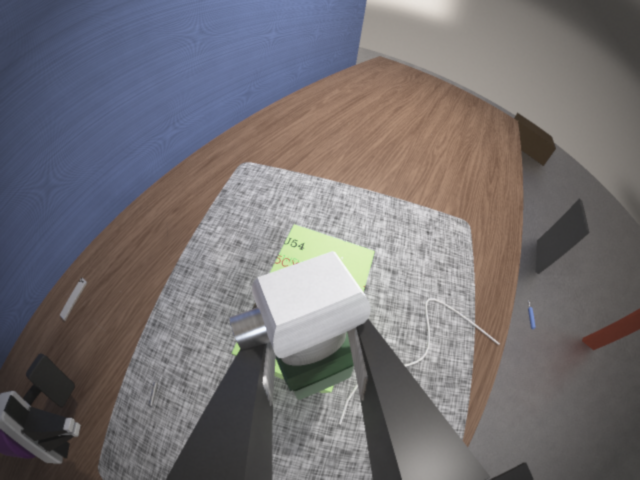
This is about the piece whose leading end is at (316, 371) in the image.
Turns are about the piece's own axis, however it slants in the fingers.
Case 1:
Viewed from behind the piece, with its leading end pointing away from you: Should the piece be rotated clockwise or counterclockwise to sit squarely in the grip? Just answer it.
clockwise
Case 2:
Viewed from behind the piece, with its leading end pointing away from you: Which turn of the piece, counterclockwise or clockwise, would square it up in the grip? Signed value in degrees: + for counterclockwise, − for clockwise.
-21
